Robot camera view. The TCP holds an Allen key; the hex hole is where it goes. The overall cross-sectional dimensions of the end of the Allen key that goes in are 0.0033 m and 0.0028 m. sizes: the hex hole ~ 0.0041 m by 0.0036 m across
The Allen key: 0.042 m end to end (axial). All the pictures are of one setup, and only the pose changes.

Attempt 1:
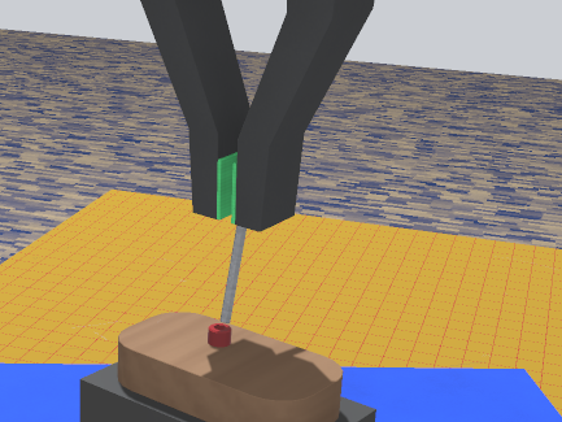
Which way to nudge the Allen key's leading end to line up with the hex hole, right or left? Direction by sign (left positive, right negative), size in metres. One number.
0.0014

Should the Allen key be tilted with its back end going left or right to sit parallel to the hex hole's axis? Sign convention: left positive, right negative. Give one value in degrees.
7
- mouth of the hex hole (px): (220, 327)

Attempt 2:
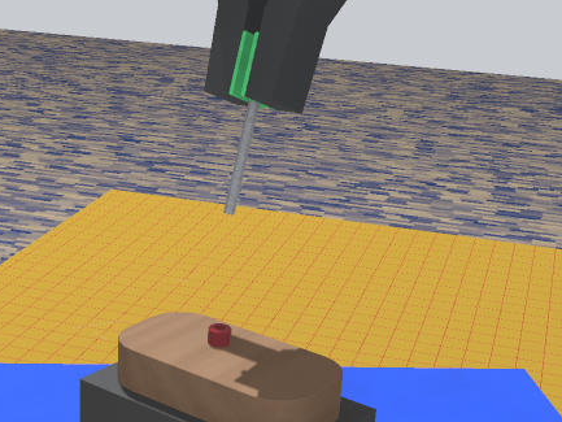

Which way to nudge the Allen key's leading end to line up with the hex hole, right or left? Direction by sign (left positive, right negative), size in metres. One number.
0.0008

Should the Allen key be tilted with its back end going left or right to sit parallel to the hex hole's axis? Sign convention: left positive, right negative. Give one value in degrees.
10
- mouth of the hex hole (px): (220, 327)

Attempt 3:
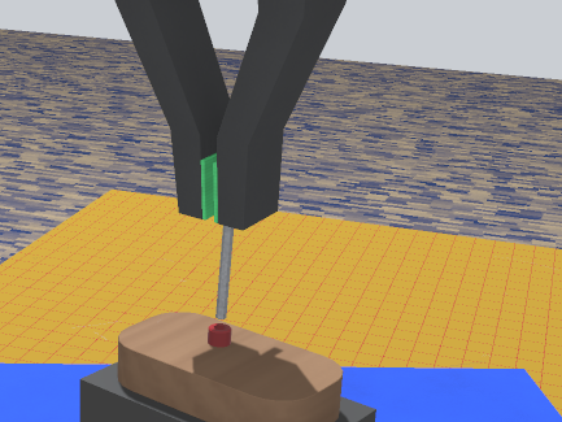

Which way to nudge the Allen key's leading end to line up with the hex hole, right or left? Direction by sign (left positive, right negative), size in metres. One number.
0.0001

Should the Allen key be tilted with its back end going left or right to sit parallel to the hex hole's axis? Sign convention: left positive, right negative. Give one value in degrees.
2
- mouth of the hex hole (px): (220, 327)

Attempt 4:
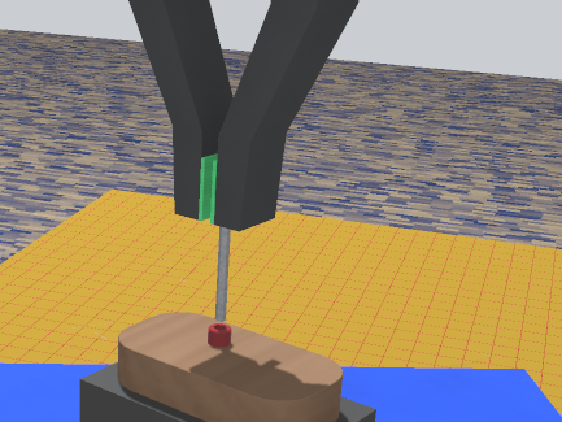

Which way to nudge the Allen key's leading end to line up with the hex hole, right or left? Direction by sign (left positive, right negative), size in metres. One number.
0.0000

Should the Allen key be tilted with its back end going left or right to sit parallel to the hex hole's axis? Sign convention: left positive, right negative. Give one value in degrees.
0
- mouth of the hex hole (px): (220, 327)

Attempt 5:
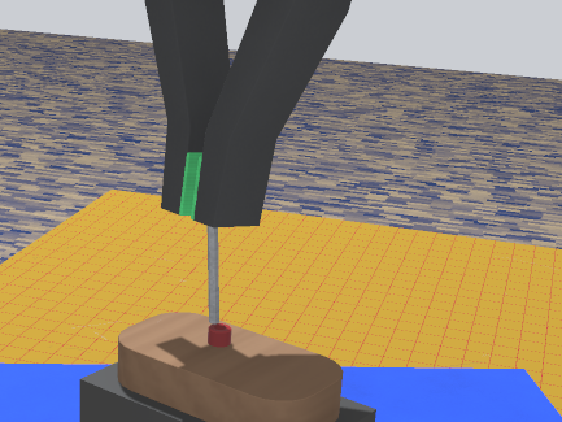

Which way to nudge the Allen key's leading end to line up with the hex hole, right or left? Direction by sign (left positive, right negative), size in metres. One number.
-0.0018

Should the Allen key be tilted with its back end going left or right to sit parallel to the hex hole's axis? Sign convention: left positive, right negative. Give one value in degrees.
-4
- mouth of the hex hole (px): (220, 327)

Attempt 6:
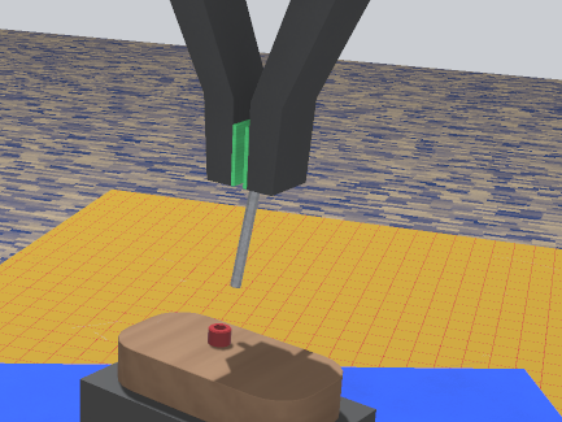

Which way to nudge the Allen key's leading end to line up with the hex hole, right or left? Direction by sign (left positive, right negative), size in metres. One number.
0.0039

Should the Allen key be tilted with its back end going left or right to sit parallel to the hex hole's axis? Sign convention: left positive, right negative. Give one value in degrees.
8
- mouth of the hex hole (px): (220, 327)

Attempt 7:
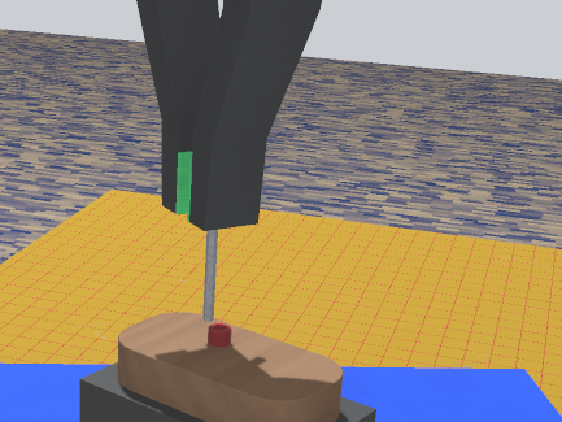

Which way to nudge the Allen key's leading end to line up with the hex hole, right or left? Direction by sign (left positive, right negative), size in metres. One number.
-0.0036

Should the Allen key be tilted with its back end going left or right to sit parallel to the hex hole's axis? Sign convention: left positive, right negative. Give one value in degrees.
0
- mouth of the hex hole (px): (220, 327)

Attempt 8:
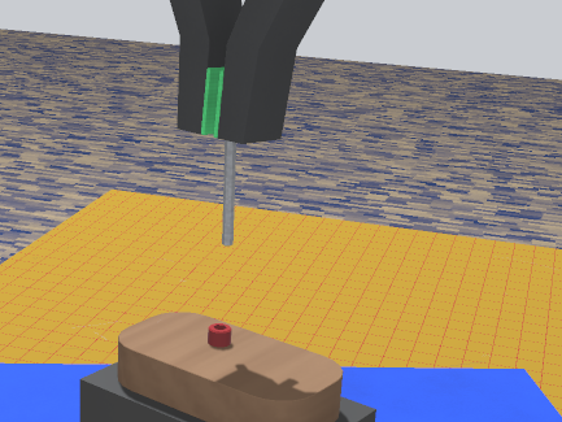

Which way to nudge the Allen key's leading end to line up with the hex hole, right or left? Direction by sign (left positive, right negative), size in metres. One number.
0.0009

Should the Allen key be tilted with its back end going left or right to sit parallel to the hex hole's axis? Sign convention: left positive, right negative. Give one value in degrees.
-1
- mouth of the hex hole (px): (220, 327)
